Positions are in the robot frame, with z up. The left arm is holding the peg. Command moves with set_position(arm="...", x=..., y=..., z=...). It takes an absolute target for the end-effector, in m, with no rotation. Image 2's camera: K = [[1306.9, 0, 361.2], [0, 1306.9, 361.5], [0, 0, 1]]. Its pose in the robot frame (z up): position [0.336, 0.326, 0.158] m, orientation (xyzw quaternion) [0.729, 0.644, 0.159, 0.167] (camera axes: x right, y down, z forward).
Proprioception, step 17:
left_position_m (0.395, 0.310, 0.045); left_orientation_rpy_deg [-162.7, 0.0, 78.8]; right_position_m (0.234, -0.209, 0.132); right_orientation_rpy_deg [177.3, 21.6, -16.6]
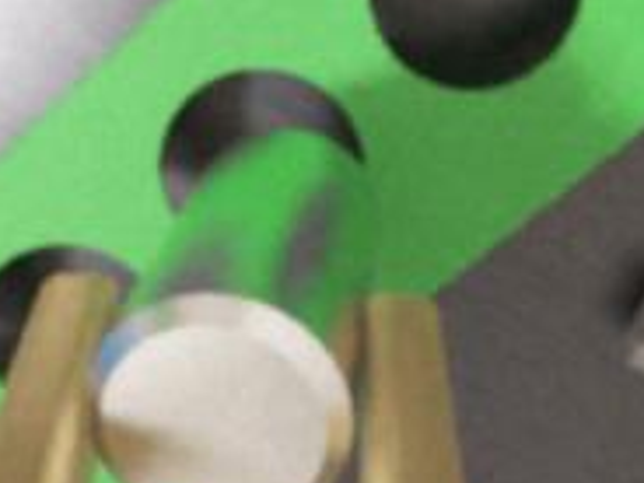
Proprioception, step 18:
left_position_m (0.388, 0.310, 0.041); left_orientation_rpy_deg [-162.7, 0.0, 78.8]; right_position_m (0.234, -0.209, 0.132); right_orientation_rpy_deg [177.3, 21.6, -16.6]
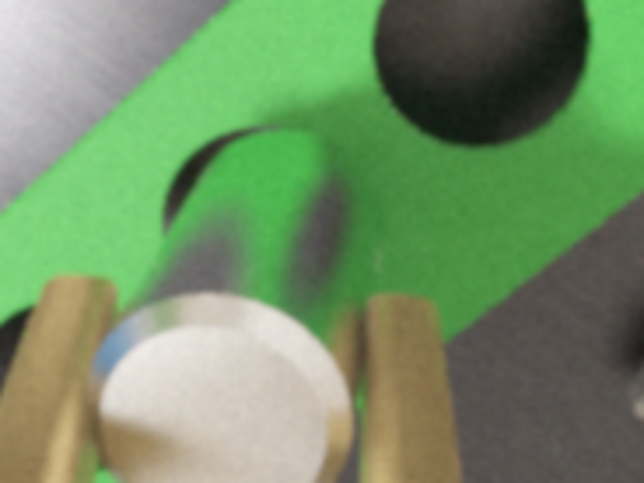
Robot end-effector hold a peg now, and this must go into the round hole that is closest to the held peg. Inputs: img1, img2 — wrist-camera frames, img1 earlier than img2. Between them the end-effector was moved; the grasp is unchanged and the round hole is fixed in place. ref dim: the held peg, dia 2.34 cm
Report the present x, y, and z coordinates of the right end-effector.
(0.234, -0.209, 0.132)
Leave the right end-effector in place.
set_position(arm="right", x=0.234, y=-0.209, z=0.132)
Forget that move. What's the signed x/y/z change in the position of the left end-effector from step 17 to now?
(-0.007, 0.000, -0.004)
